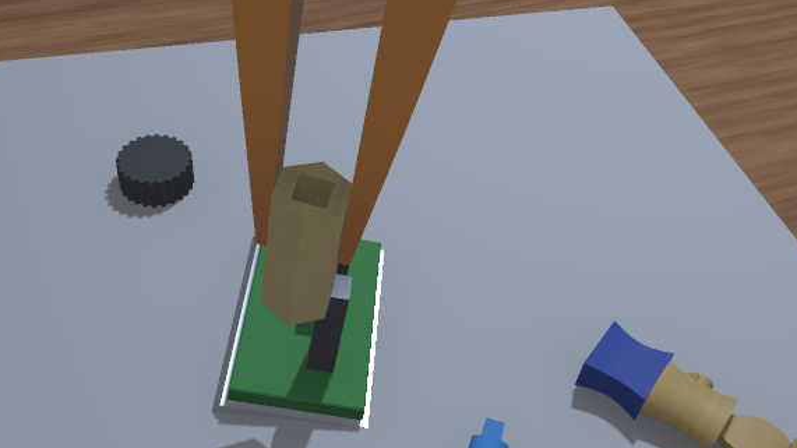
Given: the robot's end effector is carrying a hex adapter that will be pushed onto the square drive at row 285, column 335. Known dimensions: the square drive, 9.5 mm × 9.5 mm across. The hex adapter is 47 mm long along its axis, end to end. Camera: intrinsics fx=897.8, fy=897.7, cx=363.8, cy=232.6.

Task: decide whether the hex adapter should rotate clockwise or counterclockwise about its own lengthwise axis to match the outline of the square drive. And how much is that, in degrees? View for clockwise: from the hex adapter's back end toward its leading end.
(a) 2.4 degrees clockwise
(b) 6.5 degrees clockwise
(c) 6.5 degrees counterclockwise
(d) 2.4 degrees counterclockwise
c
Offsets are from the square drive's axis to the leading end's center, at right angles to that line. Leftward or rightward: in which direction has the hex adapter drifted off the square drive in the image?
Leftward
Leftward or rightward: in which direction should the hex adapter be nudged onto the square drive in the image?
Rightward
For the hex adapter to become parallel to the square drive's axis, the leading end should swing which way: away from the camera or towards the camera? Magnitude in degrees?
Towards, 3.1 degrees
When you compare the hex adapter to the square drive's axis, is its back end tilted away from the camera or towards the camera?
Towards
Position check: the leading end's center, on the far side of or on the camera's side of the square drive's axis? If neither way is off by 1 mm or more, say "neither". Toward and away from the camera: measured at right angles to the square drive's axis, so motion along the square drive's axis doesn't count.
Camera's side
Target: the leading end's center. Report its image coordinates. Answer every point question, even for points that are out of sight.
(297, 296)
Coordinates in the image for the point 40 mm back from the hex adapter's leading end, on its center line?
(310, 208)
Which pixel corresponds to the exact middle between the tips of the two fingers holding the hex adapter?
(305, 246)
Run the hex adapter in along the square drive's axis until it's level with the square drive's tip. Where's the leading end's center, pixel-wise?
(296, 297)
